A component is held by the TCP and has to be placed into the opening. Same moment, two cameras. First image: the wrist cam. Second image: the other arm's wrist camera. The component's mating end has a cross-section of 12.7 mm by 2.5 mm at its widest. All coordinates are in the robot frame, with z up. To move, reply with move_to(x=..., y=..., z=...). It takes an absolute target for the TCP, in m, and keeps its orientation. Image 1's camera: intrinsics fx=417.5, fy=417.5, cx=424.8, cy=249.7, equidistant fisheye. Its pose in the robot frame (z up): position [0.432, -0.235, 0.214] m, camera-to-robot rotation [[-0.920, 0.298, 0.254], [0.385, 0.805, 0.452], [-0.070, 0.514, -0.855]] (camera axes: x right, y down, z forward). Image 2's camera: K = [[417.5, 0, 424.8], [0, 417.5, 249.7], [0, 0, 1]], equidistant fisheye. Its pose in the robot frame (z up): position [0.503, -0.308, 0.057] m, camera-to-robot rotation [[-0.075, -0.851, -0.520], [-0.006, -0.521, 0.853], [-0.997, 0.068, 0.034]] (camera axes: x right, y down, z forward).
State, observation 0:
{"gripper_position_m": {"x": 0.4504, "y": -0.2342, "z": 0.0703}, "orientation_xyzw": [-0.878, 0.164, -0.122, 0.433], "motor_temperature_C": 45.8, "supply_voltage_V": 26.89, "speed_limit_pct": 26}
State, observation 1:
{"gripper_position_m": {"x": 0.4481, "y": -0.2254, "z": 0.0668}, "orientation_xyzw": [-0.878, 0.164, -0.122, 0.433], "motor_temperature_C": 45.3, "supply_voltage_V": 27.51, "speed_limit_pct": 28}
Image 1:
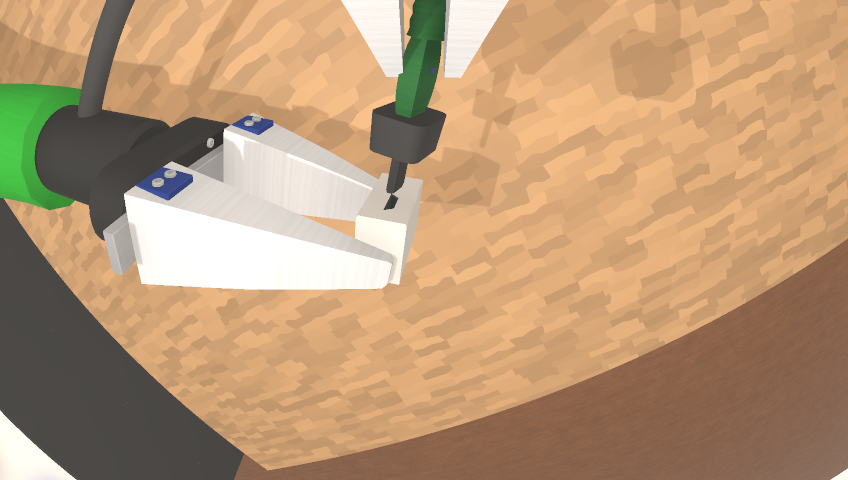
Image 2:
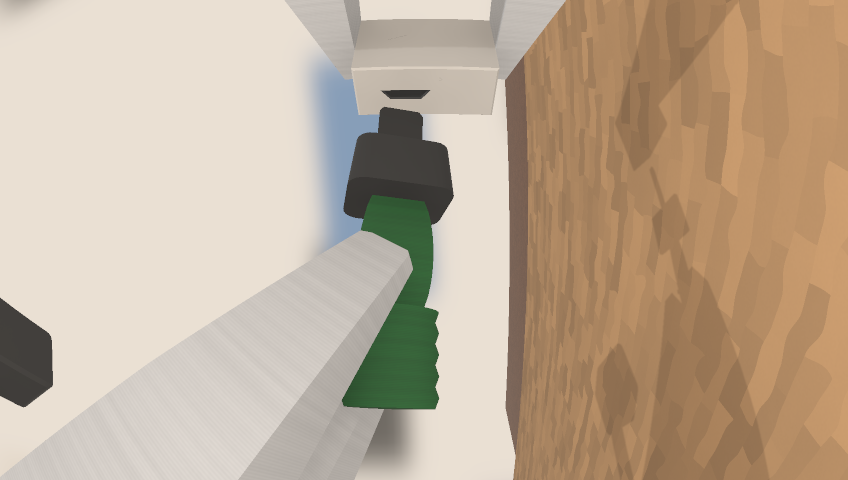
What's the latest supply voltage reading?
27.51 V
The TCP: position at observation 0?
{"x": 0.4504, "y": -0.2342, "z": 0.0703}
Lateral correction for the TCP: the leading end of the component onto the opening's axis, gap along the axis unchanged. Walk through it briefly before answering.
Now at {"x": 0.4481, "y": -0.2254, "z": 0.0668}
Move by {"x": 0.0008, "y": -0.0005, "z": -0.0013}
x: 0.4481 + 0.0008 = 0.4489
y: -0.2254 - 0.0005 = -0.2259
z: 0.0668 - 0.0013 = 0.0655
So: move_to(x=0.4489, y=-0.2259, z=0.0655)
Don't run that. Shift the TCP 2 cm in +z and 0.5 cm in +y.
move_to(x=0.4481, y=-0.2204, z=0.0868)
